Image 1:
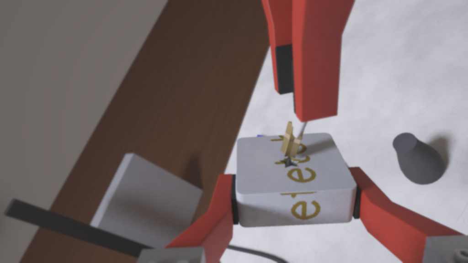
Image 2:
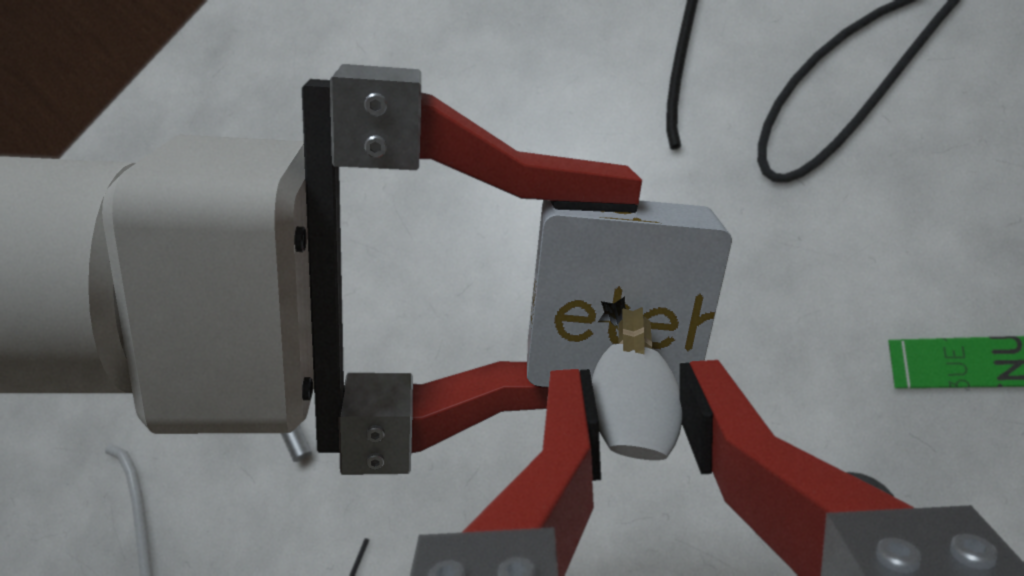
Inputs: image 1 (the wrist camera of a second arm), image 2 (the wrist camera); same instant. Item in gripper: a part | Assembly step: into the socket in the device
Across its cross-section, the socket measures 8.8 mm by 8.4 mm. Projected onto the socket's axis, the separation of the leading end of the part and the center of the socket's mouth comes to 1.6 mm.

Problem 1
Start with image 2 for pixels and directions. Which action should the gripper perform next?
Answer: Tilt the part's back end 8.6 degrees right and 9.9 degrees to the near side, pivoting on its tip. Roll it 2.7 degrees counterclockwise, as seen from its back end. Move the part 3.7 mm left and 1.4 mm to the near side. Then push it straight in.
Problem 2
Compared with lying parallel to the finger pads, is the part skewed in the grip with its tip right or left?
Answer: right
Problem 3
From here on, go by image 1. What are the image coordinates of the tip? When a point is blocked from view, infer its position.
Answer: (289, 153)
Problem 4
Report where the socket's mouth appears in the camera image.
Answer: (290, 162)
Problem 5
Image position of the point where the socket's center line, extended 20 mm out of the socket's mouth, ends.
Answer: (291, 117)
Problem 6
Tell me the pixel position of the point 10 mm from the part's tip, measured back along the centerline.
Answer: (294, 133)
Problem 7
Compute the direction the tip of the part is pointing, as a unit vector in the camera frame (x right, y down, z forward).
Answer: [-0.14, 0.83, 0.55]
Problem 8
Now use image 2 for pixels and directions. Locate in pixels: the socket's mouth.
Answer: (615, 313)
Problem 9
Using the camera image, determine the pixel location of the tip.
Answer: (633, 317)
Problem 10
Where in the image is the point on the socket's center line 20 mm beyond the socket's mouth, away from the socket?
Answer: (626, 358)
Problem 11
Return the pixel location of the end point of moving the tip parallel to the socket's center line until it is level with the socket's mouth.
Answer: (632, 314)
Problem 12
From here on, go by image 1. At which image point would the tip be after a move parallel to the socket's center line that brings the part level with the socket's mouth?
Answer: (289, 156)
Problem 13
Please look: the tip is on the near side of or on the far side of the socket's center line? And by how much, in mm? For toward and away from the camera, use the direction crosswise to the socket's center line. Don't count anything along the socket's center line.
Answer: 3.9 mm to the far side
